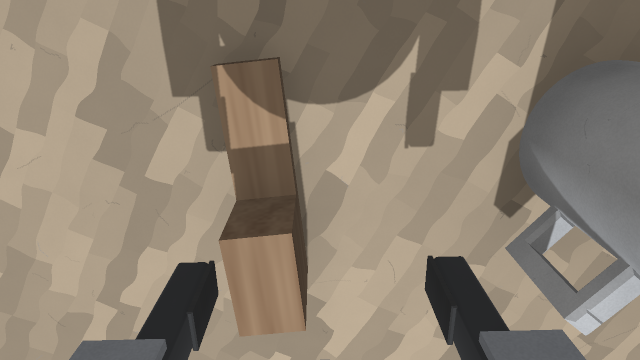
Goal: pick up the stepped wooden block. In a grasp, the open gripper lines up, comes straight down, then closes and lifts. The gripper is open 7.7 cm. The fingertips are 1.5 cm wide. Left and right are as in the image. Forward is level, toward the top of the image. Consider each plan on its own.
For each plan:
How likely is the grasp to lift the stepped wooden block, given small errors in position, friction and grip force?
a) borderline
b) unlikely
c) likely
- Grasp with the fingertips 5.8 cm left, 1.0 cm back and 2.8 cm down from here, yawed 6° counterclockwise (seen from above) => b
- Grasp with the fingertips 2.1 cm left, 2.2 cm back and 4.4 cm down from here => c
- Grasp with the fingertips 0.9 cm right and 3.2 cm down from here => b
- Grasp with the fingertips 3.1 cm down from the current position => a
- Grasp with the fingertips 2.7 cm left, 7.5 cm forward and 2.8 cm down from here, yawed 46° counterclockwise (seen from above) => b
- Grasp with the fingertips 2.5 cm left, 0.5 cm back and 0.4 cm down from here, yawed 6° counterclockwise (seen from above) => b
